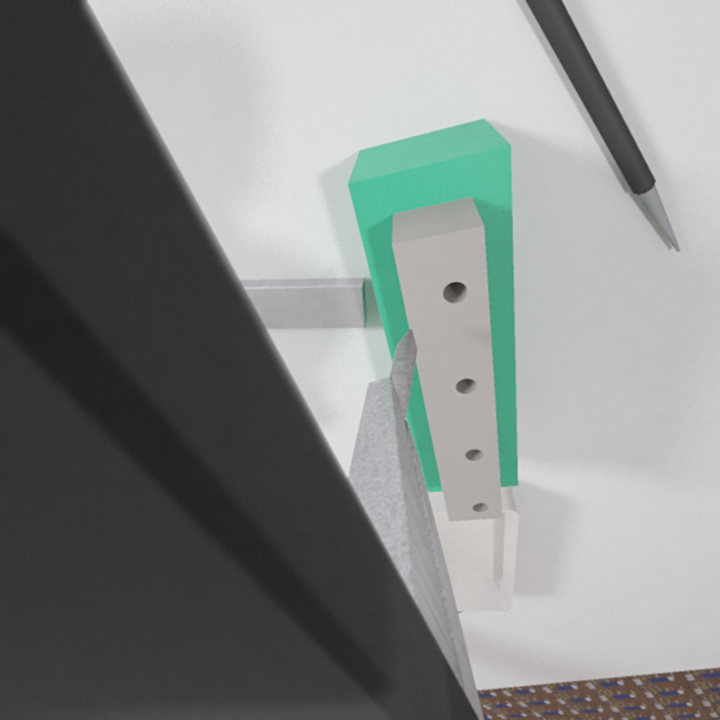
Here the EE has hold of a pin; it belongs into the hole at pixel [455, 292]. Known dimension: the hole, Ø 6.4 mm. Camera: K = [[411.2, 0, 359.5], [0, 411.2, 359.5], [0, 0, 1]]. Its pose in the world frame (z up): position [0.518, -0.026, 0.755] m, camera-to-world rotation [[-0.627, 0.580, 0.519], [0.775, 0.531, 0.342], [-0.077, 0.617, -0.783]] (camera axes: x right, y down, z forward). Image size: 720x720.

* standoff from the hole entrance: 9 mm
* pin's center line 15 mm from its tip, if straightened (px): (412, 367)
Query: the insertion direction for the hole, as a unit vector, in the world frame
[0.00, 0.00, -1.00]
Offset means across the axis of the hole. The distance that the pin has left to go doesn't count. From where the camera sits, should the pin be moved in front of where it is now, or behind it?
in front
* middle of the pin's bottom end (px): (410, 330)
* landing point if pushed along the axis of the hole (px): (410, 312)
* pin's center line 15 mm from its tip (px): (402, 368)
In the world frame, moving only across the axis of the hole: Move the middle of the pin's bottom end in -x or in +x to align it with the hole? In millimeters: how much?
12 mm -x
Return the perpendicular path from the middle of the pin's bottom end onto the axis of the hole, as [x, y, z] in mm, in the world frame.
[-12.2, 4.5, 0.0]
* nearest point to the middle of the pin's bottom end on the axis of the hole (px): (458, 309)
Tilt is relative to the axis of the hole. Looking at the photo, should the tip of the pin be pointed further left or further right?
It should be pointed further left.
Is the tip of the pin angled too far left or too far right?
Too far right
